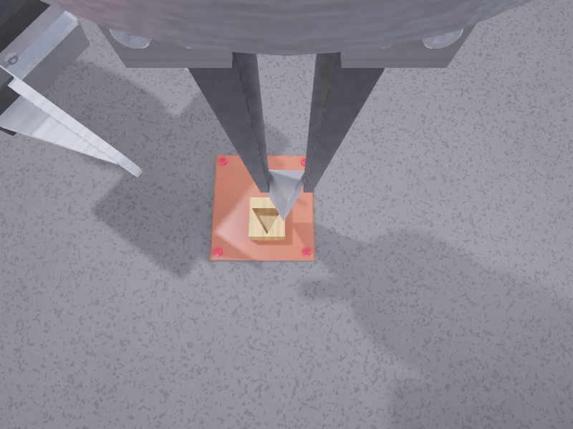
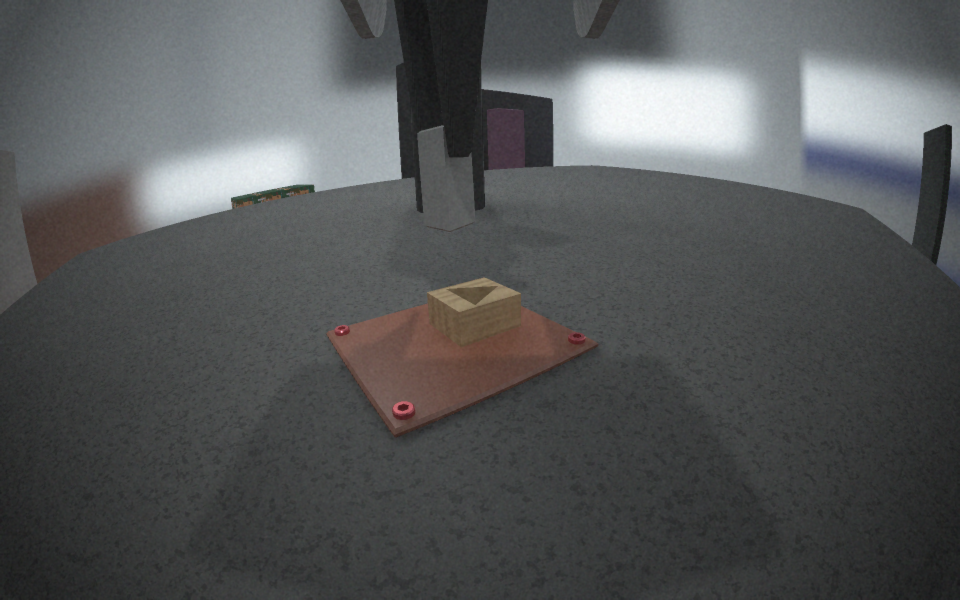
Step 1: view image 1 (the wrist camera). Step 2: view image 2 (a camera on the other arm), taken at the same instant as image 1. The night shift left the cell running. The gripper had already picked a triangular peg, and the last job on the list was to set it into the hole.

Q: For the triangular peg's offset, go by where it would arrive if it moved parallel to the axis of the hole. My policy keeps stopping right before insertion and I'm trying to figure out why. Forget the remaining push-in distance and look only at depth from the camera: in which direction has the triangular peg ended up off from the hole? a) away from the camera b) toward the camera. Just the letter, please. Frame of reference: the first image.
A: a
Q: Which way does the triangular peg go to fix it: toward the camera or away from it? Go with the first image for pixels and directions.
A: Toward the camera, 1.6 mm.
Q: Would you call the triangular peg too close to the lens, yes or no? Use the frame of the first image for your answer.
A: No
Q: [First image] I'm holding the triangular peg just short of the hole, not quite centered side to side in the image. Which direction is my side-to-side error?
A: Rightward.
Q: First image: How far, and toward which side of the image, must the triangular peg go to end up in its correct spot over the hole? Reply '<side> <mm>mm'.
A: left 10.2mm
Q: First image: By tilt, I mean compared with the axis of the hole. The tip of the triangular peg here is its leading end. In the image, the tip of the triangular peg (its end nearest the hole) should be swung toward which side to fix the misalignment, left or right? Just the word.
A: right
